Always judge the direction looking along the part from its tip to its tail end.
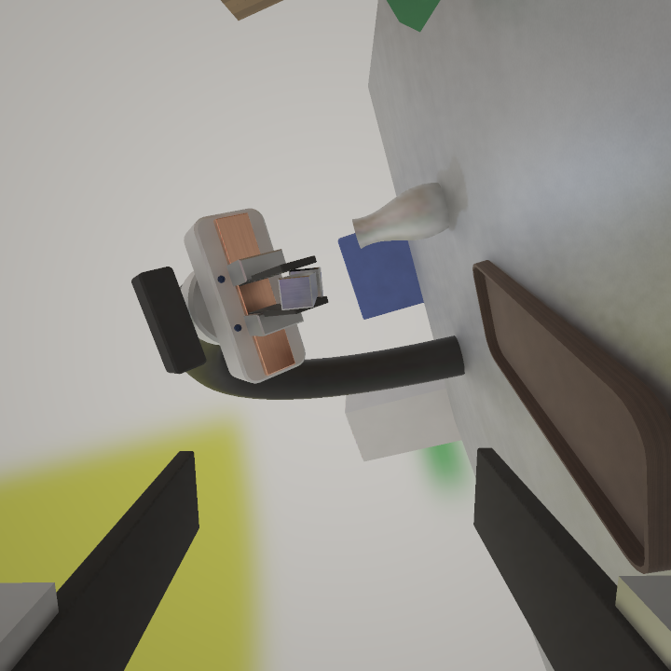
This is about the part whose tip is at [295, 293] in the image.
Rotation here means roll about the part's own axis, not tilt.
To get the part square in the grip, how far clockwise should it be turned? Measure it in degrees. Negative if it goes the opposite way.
-11
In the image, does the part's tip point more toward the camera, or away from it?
toward
